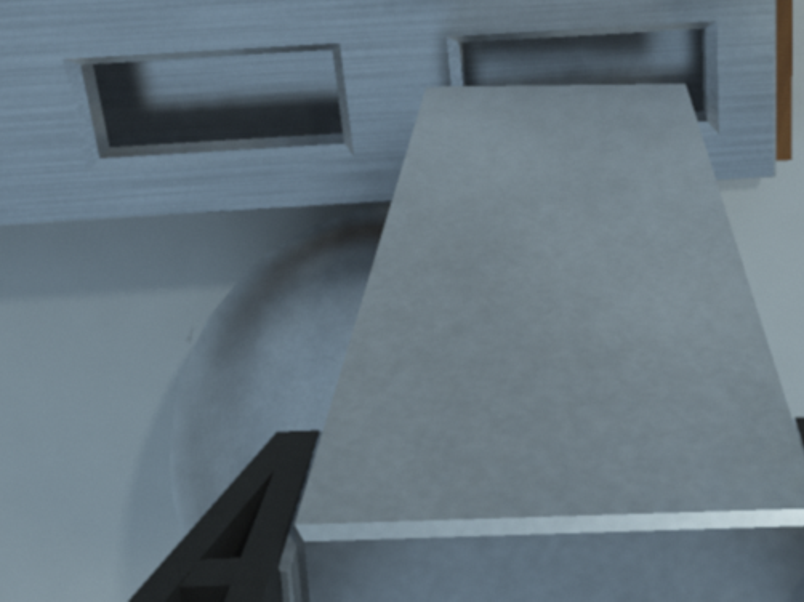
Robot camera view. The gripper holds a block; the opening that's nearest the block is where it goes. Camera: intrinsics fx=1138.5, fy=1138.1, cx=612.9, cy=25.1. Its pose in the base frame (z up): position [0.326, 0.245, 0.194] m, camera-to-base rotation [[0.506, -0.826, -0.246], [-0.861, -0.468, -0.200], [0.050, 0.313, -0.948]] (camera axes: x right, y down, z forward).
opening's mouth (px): [585, 86]
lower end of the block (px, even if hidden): [557, 131]
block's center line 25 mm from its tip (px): [557, 208]
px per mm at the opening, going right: 6.5
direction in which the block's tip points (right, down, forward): [-0.05, -0.30, 0.95]
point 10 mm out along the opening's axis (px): [587, 111]
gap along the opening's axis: 10.8 mm
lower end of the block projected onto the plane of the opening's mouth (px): [556, 103]
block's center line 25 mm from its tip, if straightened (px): [557, 211]

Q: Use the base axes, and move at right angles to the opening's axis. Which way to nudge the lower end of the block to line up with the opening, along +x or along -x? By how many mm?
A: 4.6 mm +x

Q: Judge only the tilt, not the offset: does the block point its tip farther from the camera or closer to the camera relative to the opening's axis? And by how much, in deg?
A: 0.8 deg farther

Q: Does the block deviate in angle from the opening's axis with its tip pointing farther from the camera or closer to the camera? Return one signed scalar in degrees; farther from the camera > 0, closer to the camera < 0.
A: 0.8

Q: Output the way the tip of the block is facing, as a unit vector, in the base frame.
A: [-0.01, -0.01, -1.00]

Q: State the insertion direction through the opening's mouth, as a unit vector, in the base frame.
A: [0.00, 0.00, -1.00]

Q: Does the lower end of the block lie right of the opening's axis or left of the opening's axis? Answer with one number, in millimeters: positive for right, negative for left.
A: -4.5

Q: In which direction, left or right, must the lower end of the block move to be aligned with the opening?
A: right

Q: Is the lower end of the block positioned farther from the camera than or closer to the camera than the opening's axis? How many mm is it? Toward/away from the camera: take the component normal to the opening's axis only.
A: 2.6 mm farther

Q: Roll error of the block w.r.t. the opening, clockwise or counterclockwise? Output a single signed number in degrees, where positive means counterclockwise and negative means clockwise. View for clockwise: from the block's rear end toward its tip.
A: -2.9

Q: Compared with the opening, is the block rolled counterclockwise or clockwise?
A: clockwise
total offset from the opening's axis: 5.2 mm
